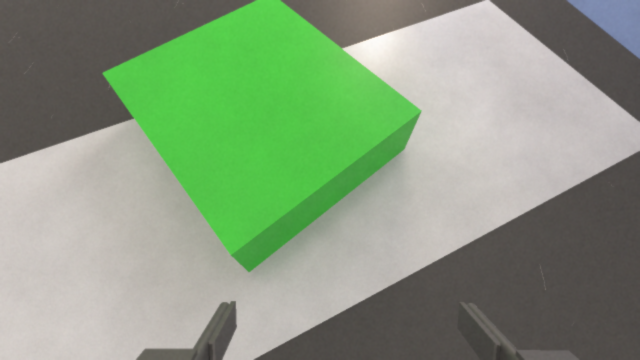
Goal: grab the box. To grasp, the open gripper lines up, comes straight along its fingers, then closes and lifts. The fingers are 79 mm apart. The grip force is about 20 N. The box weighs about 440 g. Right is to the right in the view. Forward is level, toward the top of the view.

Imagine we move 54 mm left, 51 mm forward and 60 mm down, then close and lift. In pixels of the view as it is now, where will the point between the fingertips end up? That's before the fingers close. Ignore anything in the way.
(247, 230)

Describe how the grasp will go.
It slips out of the fingers as they lift.

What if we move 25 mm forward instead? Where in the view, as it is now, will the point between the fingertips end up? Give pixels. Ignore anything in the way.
(344, 244)

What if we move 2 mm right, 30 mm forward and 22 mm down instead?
(344, 246)
